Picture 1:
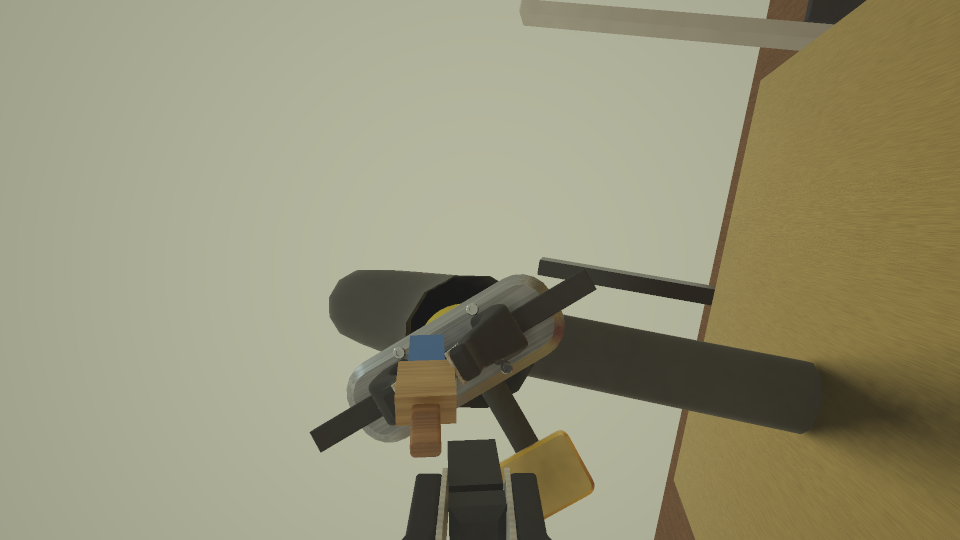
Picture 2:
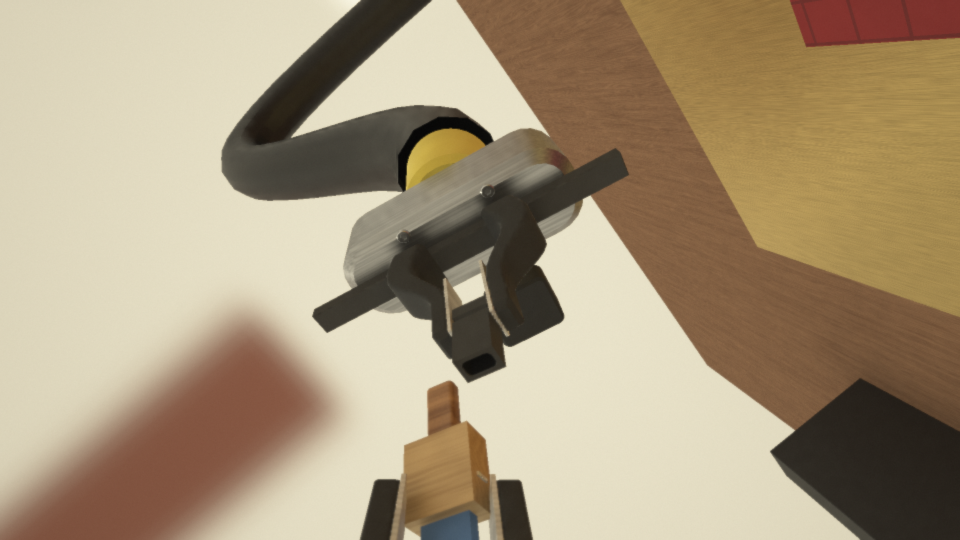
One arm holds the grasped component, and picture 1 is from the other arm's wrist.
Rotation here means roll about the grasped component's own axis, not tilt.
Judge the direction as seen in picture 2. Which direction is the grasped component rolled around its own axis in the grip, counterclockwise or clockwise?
counterclockwise
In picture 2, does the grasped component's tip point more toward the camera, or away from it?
away
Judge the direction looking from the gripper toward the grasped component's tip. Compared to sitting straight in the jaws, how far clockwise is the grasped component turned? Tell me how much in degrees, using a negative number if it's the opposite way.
-31
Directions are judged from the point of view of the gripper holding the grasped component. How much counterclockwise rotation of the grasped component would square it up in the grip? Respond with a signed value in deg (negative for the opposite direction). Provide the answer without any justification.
-31
